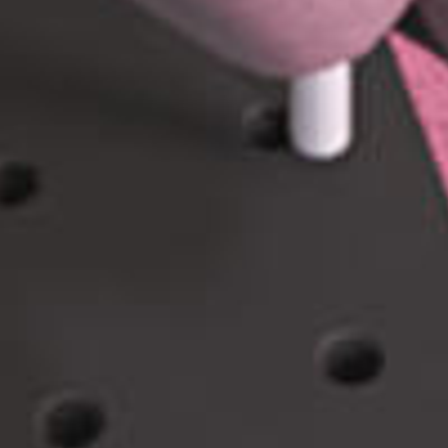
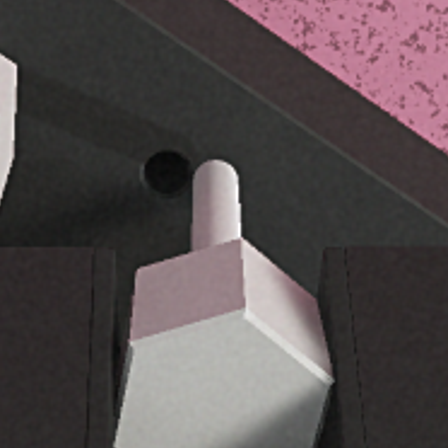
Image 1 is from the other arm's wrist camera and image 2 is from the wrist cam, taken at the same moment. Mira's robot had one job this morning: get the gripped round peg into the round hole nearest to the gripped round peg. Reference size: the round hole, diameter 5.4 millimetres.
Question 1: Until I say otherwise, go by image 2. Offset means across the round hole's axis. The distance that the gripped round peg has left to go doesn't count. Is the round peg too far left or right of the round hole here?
right
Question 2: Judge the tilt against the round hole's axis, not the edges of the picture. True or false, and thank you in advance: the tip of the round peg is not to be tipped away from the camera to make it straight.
True
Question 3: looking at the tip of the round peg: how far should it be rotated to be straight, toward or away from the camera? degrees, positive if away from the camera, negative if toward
-2.1°
